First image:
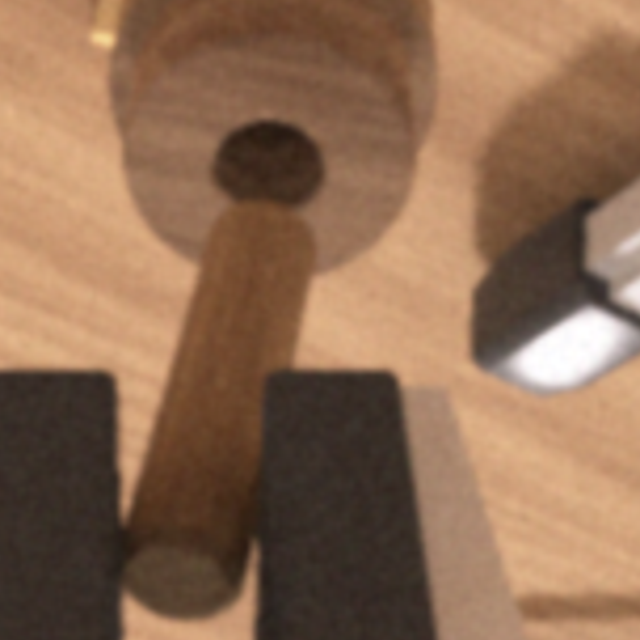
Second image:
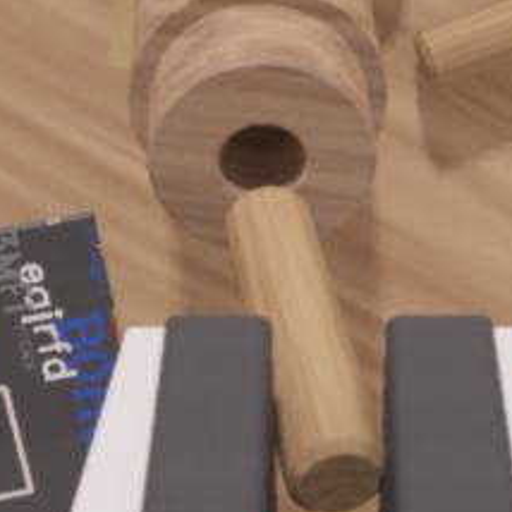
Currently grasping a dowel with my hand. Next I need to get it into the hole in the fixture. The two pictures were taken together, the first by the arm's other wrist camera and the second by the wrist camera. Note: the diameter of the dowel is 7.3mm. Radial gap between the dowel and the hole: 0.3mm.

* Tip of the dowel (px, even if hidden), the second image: (266, 217)
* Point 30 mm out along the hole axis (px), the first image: (253, 454)
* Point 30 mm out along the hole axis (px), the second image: (277, 385)
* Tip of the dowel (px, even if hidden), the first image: (264, 239)
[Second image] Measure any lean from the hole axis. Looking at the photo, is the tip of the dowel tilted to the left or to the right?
To the left.
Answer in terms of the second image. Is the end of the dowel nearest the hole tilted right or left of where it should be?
left
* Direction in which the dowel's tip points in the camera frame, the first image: [0.18, -0.63, 0.76]
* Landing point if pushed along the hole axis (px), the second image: (262, 163)
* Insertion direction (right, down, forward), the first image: [0.07, -0.64, 0.77]
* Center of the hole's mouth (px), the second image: (262, 163)
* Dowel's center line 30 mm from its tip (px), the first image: (183, 555)
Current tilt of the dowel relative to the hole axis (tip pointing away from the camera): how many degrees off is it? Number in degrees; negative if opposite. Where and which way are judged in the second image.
0
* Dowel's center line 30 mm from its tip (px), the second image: (333, 462)
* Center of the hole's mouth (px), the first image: (268, 169)
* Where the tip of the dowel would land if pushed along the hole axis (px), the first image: (268, 169)
